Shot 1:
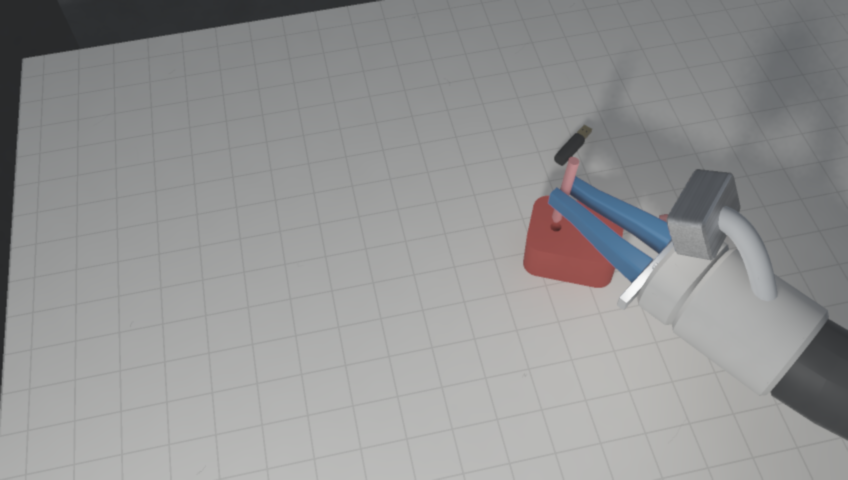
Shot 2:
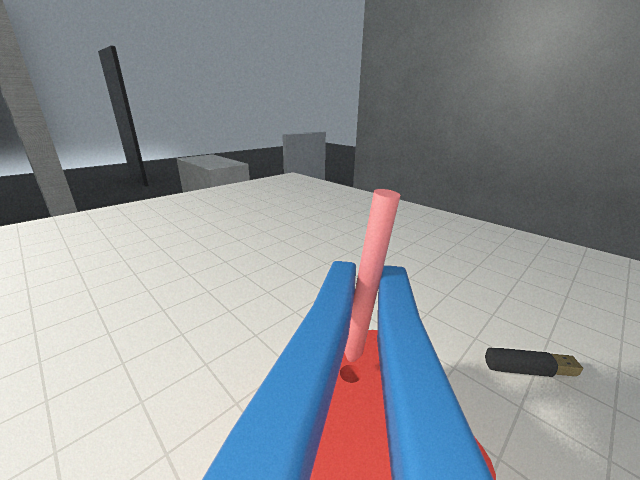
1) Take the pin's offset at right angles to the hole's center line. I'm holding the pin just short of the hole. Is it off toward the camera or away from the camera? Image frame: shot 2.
It's off away from the camera.
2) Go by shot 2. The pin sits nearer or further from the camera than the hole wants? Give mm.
Further, 1 mm.
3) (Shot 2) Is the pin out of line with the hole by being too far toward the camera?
No
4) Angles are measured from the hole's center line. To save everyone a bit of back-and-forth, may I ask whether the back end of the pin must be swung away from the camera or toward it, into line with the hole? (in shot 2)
Away
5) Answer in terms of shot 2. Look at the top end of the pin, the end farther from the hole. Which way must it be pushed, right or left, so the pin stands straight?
Left
